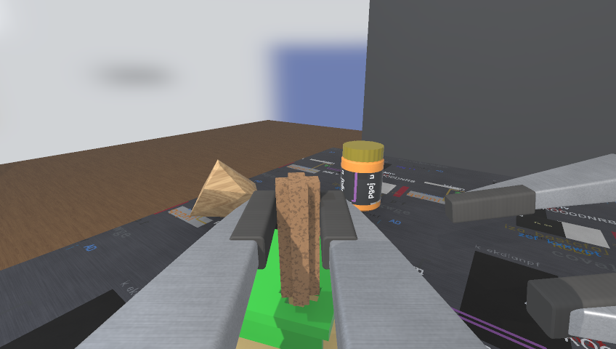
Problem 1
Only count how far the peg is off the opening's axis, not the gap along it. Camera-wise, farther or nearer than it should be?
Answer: Nearer
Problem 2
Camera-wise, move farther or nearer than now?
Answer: Farther
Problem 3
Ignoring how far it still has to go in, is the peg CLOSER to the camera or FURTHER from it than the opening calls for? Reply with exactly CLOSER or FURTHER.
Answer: CLOSER
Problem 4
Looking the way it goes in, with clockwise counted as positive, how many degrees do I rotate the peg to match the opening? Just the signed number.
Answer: +22.1
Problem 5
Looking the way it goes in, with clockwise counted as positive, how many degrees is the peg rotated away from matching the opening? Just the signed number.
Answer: -22.1
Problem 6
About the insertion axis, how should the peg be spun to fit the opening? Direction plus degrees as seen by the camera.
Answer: CW 22.1°
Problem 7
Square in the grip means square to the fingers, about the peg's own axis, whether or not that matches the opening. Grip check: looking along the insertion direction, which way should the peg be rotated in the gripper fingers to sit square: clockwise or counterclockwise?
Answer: Clockwise
